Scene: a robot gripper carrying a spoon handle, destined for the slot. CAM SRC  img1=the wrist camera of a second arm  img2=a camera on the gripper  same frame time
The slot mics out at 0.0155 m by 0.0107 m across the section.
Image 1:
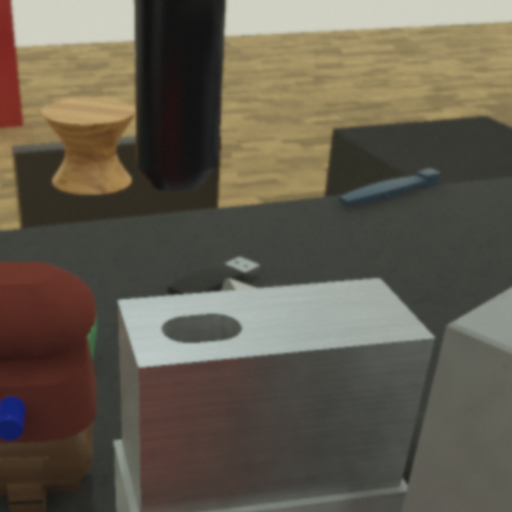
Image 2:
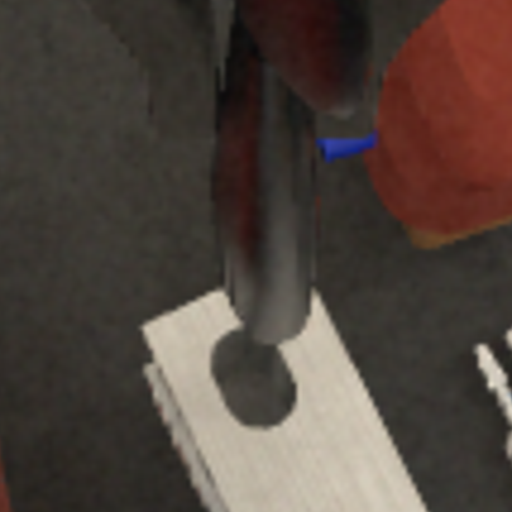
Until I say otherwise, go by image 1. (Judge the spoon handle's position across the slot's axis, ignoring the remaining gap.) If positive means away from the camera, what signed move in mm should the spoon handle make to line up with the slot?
-3 mm

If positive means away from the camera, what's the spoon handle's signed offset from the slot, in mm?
+3 mm

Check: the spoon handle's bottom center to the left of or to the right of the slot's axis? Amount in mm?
5 mm left

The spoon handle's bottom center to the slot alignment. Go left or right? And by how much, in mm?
5 mm right

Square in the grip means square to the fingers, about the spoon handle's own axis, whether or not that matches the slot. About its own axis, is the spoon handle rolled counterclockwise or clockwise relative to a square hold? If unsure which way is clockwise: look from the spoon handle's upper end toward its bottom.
Counterclockwise

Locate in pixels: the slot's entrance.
[201, 327]

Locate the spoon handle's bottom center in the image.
[177, 184]

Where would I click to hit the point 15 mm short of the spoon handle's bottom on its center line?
[178, 95]

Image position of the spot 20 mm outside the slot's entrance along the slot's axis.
[205, 228]

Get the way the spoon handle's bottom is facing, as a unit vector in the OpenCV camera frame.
[-0.01, 0.82, 0.58]

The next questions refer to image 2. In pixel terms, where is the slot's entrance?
[253, 377]

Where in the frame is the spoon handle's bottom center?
[265, 298]

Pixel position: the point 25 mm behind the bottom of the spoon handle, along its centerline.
[265, 251]

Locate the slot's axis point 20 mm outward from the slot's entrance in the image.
[252, 351]

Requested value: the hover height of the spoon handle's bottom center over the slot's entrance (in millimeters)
27

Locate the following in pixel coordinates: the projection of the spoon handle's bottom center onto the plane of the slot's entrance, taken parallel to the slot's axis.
[264, 339]

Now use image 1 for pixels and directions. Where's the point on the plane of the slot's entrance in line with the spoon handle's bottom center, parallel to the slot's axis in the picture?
[174, 319]

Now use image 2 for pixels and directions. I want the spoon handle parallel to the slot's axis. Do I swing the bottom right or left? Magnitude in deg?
0.0°
